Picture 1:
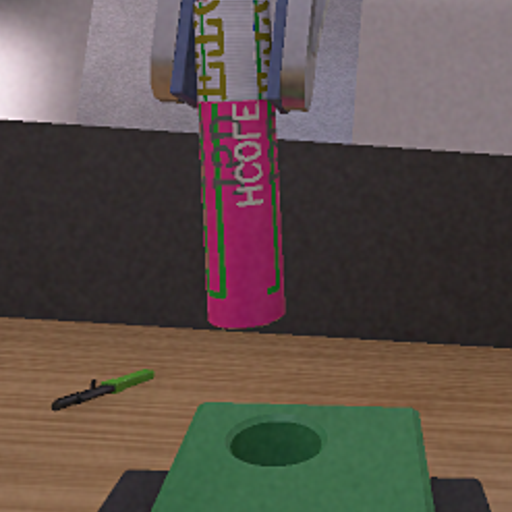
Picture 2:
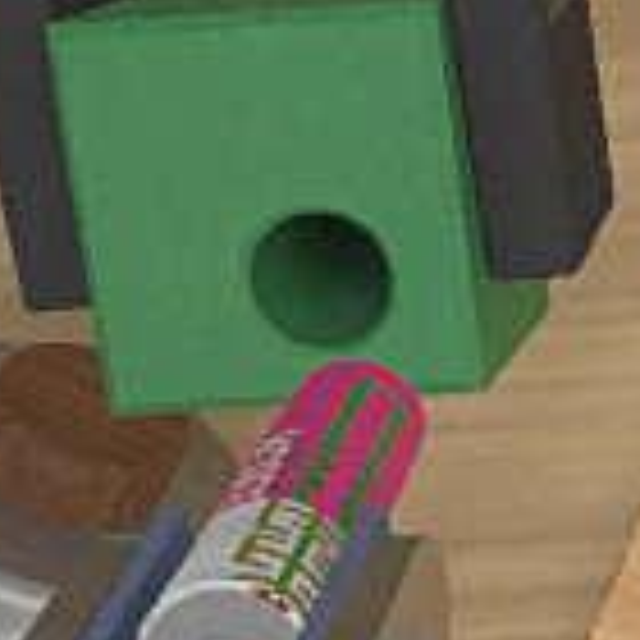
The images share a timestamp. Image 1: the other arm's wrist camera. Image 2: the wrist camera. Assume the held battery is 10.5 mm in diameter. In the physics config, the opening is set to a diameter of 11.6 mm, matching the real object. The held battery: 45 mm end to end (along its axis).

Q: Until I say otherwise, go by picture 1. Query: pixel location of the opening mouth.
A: (276, 438)
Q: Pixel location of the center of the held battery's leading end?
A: (247, 317)
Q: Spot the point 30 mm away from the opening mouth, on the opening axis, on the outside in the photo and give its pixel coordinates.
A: (285, 205)
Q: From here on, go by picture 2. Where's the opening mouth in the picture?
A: (318, 282)
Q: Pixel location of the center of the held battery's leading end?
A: (357, 422)
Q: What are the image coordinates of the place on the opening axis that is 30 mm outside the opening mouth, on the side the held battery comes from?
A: (191, 385)
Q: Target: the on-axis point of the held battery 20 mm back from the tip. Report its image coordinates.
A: (305, 516)
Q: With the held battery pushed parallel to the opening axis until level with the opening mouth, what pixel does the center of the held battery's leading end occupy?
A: (398, 378)
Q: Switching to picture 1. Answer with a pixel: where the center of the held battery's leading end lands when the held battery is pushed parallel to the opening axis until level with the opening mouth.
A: (244, 405)
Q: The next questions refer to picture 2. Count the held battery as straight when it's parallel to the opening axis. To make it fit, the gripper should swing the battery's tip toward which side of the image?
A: Right
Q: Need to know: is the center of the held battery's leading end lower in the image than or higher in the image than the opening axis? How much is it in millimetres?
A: 8 mm lower
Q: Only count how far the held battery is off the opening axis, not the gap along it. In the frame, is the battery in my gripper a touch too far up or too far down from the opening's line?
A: down
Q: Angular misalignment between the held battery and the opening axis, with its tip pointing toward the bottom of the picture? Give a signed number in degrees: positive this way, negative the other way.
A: -2
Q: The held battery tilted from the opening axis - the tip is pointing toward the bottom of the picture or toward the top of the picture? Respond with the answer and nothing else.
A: Up
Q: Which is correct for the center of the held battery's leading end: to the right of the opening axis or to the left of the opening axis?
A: Right
